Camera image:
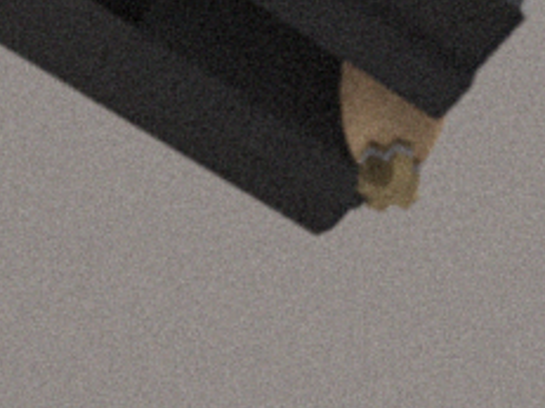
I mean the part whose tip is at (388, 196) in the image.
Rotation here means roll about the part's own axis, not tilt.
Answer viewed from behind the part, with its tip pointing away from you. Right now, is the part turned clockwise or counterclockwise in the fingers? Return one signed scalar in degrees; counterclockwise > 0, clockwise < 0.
0

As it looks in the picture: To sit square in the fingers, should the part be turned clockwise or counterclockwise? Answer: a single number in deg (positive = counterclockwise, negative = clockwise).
0

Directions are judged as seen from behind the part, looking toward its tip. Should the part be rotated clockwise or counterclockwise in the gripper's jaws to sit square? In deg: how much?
0 degrees
